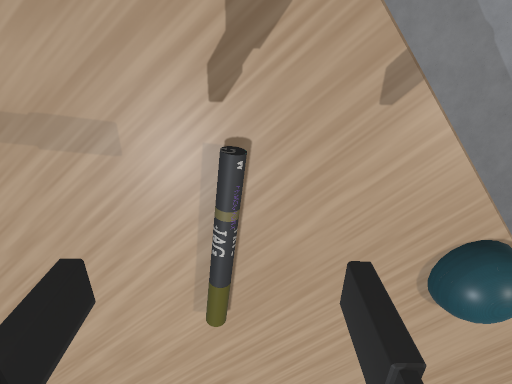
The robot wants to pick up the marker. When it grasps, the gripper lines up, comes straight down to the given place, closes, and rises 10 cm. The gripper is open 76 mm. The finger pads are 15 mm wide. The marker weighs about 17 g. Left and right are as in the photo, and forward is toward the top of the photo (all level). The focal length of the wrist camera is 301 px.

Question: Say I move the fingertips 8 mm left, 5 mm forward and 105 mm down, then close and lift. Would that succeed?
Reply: Yes

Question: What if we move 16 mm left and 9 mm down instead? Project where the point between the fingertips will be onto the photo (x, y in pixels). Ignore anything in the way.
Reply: (173, 262)

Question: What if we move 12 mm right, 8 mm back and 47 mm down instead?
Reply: (255, 222)

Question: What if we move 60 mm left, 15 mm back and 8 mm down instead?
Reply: (50, 299)

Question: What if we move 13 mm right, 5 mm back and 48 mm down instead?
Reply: (258, 215)

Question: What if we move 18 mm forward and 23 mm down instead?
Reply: (221, 193)

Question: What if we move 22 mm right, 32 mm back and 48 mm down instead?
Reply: (275, 262)

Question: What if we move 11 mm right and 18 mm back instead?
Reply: (254, 323)
